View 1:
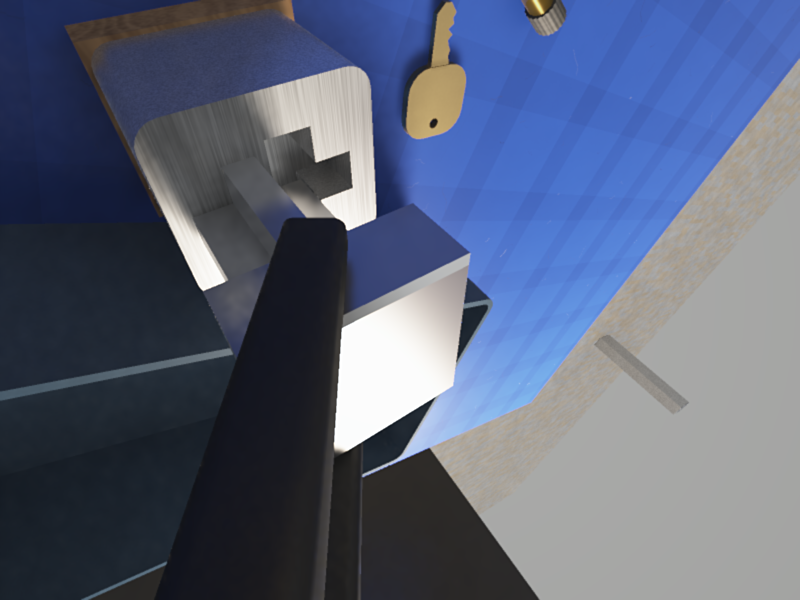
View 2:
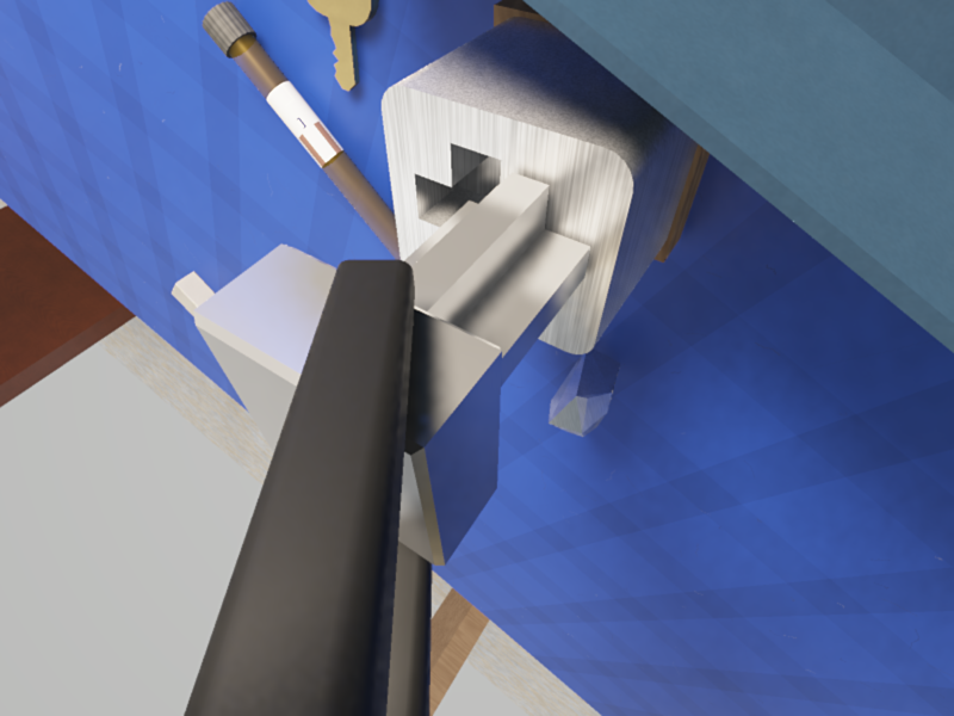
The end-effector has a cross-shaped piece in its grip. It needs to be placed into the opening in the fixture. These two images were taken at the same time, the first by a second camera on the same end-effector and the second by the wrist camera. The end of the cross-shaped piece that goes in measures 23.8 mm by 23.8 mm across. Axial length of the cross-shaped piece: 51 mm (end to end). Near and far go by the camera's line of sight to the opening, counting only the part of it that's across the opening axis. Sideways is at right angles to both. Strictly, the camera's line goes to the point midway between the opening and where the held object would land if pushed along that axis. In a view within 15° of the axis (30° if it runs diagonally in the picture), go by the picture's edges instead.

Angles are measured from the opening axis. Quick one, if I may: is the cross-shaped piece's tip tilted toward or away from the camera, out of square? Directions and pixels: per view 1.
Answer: Away

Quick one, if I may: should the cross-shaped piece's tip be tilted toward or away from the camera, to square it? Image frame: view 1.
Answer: Toward

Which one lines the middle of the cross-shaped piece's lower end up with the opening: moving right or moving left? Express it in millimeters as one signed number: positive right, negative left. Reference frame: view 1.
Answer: 11

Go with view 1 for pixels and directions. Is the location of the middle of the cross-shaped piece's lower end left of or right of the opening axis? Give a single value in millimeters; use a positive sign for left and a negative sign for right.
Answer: 11
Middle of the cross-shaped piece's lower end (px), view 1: [252, 210]
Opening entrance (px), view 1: [298, 189]
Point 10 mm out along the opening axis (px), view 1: [318, 213]
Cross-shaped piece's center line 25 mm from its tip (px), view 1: [303, 279]
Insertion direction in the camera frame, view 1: [-0.55, -0.63, 0.55]
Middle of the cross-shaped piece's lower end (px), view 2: [526, 238]
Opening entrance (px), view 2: [474, 219]
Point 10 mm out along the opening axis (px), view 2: [443, 248]
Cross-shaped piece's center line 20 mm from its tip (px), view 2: [462, 307]
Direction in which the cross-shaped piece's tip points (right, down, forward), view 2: [0.55, -0.65, 0.52]
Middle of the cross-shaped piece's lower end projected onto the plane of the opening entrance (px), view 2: [527, 236]
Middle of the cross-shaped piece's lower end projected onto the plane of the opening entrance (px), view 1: [251, 209]

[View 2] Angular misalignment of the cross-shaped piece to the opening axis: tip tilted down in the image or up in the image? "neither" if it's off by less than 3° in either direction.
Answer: neither

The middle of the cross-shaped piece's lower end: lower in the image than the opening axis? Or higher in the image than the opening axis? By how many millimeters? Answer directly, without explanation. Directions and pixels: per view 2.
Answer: 9 mm lower

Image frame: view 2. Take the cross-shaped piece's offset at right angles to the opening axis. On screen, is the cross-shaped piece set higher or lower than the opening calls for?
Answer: lower
